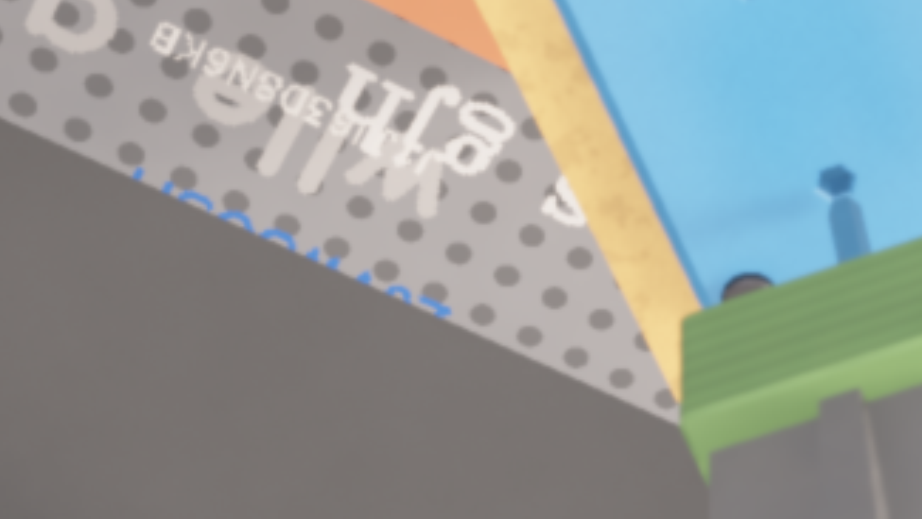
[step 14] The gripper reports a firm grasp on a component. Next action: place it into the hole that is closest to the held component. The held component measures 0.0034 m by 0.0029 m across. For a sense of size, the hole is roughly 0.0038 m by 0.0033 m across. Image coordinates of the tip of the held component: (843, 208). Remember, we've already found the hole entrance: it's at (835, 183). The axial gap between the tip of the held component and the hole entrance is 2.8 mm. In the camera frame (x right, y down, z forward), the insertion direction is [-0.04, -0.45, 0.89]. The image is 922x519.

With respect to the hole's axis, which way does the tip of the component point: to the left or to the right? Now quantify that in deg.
1° left
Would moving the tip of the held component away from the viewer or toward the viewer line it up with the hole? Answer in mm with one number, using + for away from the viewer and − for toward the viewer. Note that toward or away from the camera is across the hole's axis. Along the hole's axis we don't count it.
-1.4
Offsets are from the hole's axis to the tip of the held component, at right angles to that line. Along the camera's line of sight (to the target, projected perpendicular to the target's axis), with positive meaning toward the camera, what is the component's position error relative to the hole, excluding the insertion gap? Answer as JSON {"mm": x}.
{"mm": -1.4}
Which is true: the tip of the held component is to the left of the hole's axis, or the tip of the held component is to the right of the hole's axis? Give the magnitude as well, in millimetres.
0.4 mm right
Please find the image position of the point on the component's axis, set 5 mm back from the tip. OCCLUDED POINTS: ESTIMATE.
(850, 236)
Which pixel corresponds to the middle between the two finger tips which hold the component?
(855, 361)
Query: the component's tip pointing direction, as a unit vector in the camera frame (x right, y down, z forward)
[-0.07, -0.48, 0.88]
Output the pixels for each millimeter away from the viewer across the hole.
8.8
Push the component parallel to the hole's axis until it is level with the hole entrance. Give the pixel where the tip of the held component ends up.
(841, 194)
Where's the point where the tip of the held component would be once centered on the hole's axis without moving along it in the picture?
(838, 197)
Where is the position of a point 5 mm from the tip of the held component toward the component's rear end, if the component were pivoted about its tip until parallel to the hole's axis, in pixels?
(848, 235)
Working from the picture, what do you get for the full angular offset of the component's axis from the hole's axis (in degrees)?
3
